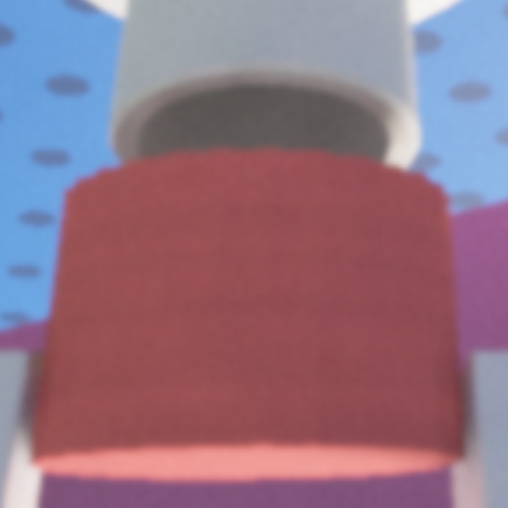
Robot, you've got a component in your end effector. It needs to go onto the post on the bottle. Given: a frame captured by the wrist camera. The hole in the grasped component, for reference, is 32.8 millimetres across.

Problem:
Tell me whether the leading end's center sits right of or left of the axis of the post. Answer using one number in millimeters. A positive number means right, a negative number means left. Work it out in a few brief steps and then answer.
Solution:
Leading end at (258, 202), post at (264, 147)
Gap along the axis ≈ 6.0 mm
Pushed straight on, it lands at (260, 143)
Its miss has a component of 4.0 px left
Scale that way ≈ 9.73 px/mm
Offset = 4.0 / 9.73 = 0.4 mm
So: -0.4
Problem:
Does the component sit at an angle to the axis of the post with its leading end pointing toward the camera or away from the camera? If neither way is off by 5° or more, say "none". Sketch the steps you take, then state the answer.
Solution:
If it were straight, the component would be seen about 67° from end-on
It's seen about 77° from end-on
Its rear end leans 77 - 67 = 10° away from the camera, so its leading end points toward the camera
So: toward
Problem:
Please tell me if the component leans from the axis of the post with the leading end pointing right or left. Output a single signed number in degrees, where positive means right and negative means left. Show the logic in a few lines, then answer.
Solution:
Leading end at (258, 202)
20 mm back along its center line: (250, 446)
If it were straight, that would be at (249, 438)
The difference has a component of 0.9 px right
At about 11.51 px/mm, that's 0.9 / 11.51 = 0.1 mm
Its rear end leans asin(0.1 / 20) = 0° that way
So: 0
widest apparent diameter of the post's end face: 299 px
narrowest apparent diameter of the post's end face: 140 px
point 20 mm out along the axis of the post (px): (256, 363)
